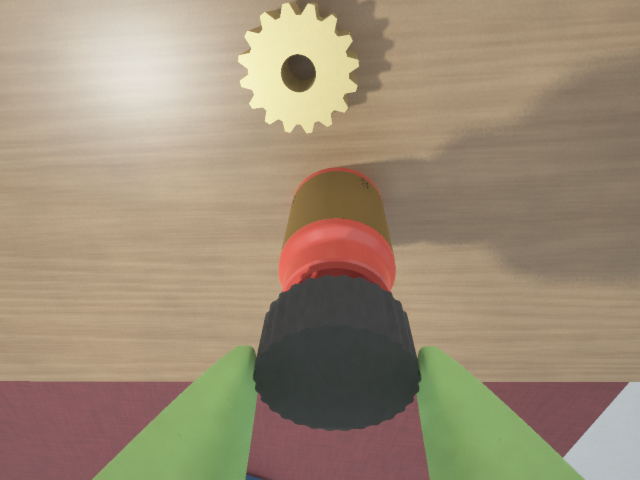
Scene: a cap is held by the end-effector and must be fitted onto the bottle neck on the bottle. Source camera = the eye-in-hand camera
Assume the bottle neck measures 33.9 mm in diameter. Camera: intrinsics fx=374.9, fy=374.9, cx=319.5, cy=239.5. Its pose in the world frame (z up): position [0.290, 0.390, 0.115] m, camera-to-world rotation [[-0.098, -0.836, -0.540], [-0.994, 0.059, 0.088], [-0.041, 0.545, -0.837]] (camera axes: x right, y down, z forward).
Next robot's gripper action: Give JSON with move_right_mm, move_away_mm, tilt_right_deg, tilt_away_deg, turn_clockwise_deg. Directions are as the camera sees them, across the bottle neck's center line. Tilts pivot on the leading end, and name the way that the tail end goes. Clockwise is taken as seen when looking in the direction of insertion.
{"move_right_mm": 0.1, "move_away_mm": -0.1, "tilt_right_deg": -1, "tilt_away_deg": 0, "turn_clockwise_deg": 0}
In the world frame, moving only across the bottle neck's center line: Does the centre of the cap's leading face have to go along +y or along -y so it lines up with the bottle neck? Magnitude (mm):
0 mm
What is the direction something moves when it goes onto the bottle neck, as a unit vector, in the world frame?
[0.00, 0.00, -1.00]
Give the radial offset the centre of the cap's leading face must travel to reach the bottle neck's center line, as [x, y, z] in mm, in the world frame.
[0.1, -0.1, 0.0]
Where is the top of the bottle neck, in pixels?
[336, 304]
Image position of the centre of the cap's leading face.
[335, 331]
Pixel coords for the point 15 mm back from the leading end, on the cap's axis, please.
[336, 377]
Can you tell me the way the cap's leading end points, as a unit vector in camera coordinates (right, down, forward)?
[0.03, -0.55, 0.84]
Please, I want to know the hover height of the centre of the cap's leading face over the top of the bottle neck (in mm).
11 mm
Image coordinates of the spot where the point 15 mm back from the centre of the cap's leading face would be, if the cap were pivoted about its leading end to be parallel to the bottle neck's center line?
[335, 377]
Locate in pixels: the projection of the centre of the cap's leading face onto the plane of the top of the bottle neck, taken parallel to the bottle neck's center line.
[336, 304]
